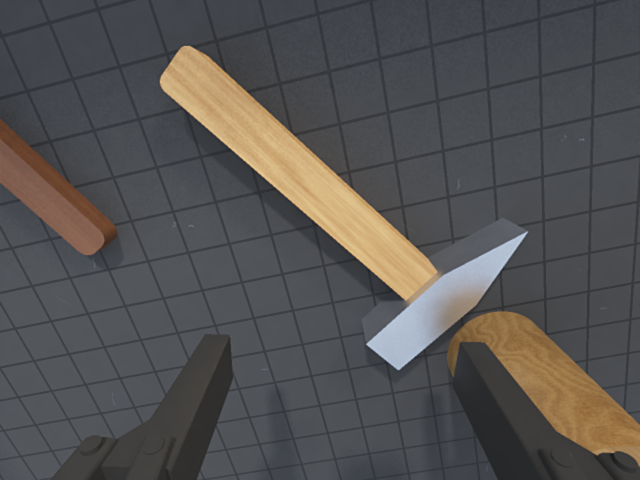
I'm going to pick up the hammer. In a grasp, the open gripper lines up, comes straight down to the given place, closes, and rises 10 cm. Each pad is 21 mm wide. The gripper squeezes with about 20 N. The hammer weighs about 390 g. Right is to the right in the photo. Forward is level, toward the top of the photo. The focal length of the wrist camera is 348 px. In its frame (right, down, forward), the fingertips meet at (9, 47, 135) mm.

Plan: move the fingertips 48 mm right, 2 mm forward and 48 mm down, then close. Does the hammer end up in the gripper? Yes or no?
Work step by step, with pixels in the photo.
Open fingertips: (347, 295) and (516, 300)
Their height above the table: 21 mm
Way in: clear.
The fingers overlap it by 4 mm from their tips.
Width at the pads: 43 mm
Once gripped, the pads press on it about 5° from head-on.
Weight: about 390 g
Center of mass: (418, 288), 11 mm horizontally from the middle of where it's gripped
The pads can hold that.
Answer: Yes
